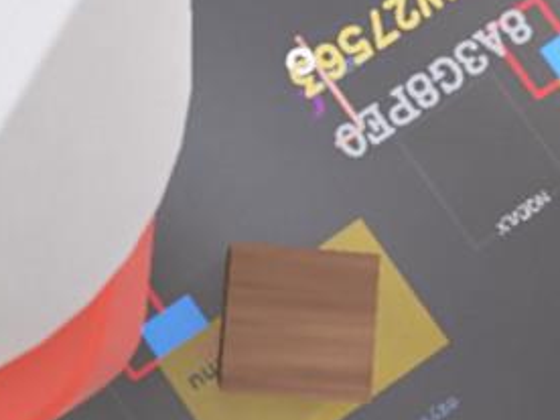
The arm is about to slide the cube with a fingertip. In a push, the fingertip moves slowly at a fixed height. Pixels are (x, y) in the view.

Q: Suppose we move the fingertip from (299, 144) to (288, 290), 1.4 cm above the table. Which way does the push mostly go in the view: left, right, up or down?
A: down

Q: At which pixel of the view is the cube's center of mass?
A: (290, 322)

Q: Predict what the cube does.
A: It slides along with almost no turn.
